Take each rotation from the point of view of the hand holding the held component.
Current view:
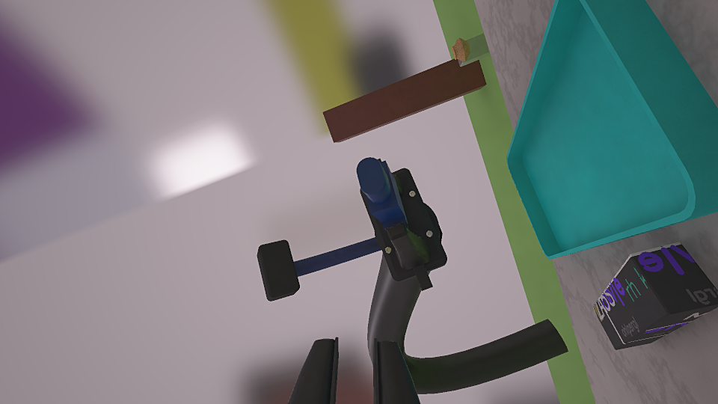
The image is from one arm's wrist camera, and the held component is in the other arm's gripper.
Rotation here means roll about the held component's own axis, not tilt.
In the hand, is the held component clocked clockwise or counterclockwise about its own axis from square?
Counterclockwise
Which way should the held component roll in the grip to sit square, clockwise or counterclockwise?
Clockwise
